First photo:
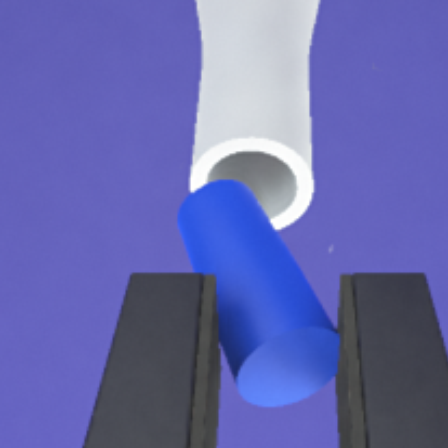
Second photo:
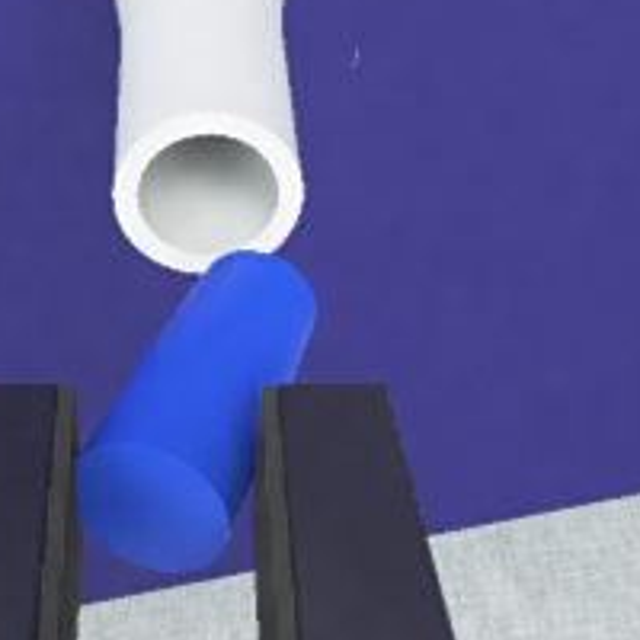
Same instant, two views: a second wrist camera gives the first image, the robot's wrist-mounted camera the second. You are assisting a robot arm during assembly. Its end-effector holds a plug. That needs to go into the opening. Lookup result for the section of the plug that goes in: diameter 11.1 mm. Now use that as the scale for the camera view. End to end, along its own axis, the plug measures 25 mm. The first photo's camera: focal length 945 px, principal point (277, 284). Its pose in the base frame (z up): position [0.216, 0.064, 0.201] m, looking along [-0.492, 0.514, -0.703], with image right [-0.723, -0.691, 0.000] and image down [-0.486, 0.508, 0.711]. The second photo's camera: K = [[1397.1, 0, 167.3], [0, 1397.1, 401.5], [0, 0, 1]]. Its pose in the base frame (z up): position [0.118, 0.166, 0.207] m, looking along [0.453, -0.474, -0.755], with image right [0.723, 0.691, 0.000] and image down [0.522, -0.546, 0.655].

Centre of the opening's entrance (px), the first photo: (251, 187)
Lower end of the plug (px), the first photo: (216, 212)
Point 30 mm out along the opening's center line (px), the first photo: (246, 367)
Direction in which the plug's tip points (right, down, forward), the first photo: [-0.34, -0.67, 0.65]
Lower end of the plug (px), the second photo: (257, 301)
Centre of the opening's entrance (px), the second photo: (208, 196)
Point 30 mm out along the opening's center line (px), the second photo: (217, 437)
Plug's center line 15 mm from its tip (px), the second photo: (196, 415)
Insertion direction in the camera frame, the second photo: [0.00, -0.66, 0.76]
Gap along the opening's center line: 9.4 mm
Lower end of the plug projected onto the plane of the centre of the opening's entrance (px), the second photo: (252, 235)
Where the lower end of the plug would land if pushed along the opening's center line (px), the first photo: (220, 163)
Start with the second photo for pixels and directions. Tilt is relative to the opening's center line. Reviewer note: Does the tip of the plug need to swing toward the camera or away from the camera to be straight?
The tip needs to swing 2° toward the camera.
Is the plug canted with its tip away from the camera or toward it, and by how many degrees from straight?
Tip away from the camera, 2°
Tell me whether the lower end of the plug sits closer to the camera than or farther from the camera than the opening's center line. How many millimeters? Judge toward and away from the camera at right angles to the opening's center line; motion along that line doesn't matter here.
4.2 mm farther
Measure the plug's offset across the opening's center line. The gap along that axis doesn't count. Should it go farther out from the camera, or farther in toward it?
Farther in toward the camera, 4.2 mm.
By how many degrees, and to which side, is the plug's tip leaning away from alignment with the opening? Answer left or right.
20 degrees, right
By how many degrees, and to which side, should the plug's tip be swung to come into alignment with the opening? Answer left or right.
20 degrees, left
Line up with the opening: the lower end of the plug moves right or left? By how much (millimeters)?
3.5 mm left
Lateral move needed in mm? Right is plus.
-3.5 mm
